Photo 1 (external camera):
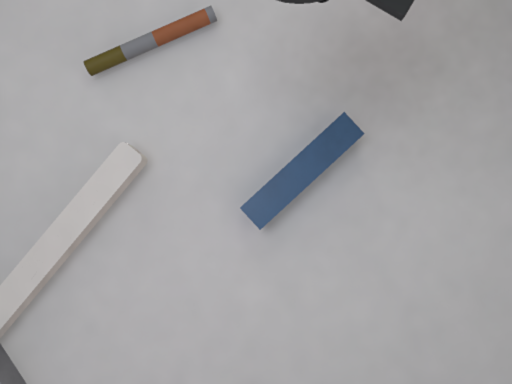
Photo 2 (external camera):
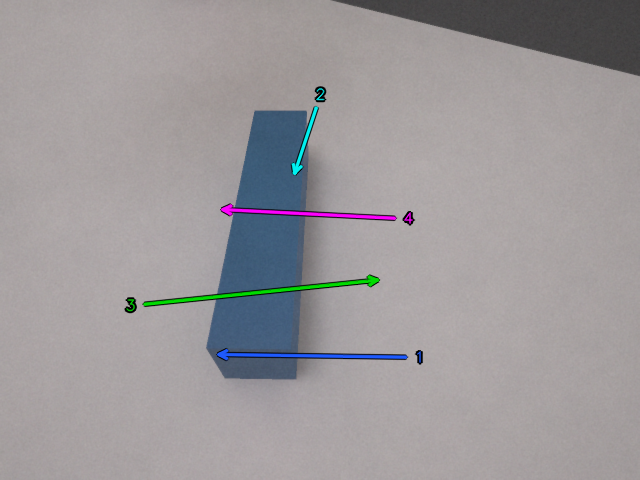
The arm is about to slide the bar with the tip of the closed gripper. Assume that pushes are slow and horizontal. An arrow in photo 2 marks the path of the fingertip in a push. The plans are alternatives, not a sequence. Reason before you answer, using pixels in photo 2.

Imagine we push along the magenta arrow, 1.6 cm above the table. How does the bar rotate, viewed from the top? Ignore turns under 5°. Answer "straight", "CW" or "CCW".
Center of mass: (272, 223)
Path: (394, 218) to (222, 209)
Looking along the push, its line passes 0.8 cm right of the center of mass.
Pushing on the right turns it counterclockwise.
Answer: CCW

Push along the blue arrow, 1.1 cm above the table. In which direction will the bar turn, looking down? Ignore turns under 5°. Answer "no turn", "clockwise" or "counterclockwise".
Center of mass: (272, 223)
Path: (405, 357) to (218, 354)
Looking along the push, its line passes 6.3 cm left of the center of mass.
Pushing on the left turns it clockwise.
Answer: clockwise
